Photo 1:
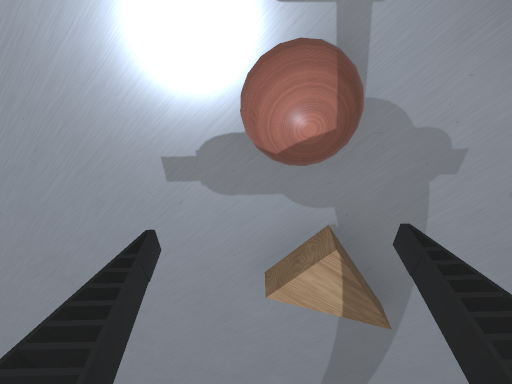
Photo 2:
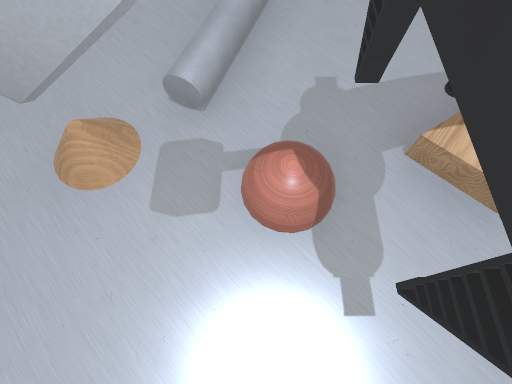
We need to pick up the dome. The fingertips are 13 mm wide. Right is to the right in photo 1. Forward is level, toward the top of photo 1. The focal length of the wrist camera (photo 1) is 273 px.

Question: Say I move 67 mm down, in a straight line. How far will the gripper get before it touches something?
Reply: About 56 mm
